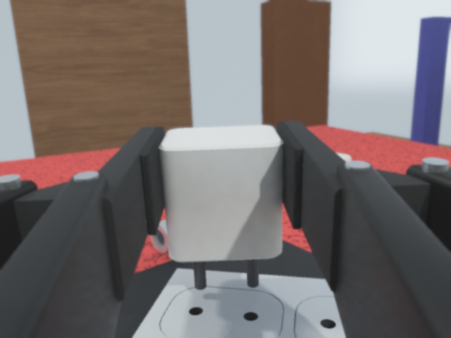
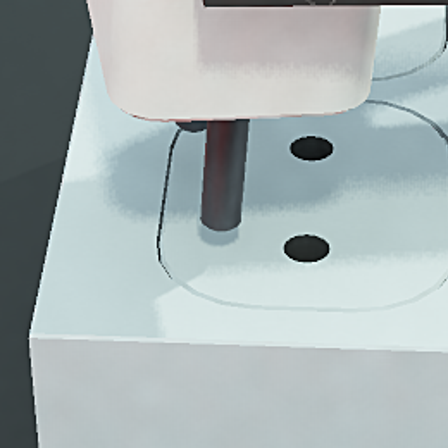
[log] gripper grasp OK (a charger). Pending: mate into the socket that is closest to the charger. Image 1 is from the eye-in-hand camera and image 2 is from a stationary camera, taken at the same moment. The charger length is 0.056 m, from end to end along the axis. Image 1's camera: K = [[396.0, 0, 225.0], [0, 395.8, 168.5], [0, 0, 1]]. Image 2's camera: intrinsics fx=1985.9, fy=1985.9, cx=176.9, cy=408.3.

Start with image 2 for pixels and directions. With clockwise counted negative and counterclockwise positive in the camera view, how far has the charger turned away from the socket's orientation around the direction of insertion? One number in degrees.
+13°
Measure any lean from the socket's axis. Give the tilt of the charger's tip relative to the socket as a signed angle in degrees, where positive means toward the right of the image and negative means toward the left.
-4°
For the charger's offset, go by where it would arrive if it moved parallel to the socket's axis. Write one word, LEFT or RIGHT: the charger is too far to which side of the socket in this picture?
LEFT
